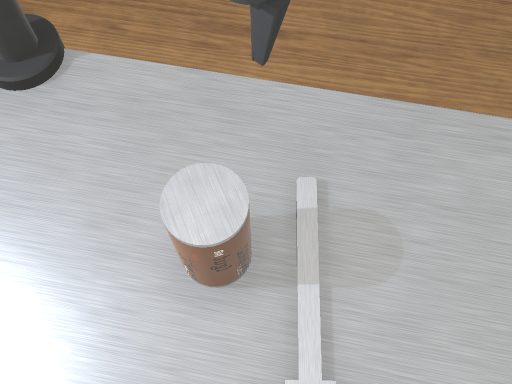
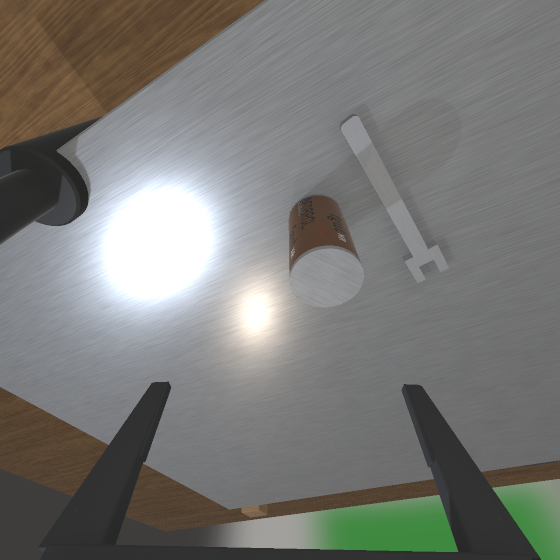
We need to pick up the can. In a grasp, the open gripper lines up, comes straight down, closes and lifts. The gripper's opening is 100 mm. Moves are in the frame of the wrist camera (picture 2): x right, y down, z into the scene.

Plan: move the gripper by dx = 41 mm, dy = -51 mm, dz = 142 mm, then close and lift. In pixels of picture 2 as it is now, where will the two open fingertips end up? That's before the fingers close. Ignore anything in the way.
[272, 273] and [381, 273]

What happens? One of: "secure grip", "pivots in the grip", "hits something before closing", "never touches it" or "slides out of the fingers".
secure grip
